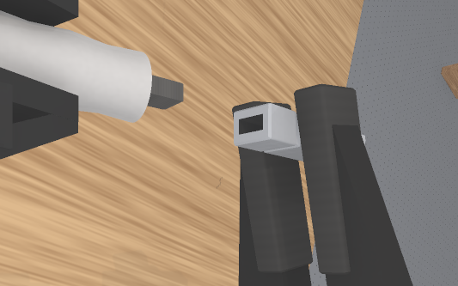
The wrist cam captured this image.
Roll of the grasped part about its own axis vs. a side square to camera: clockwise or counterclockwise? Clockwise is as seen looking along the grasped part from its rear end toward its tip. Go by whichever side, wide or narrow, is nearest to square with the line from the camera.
counterclockwise
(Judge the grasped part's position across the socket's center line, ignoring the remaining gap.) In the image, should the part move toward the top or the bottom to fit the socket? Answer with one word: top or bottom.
bottom
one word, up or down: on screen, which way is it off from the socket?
up
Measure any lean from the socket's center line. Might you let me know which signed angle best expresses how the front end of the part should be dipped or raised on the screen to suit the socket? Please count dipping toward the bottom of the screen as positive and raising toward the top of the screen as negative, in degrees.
+2°
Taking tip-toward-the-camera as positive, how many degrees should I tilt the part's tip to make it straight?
-8 degrees
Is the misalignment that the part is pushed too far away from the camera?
No
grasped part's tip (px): [174, 97]
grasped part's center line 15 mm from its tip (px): [58, 68]
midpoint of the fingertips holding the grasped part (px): [51, 64]
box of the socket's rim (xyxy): [238, 113, 262, 134]
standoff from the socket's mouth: 17.1 mm
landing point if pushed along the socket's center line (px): [262, 122]
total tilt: 8°
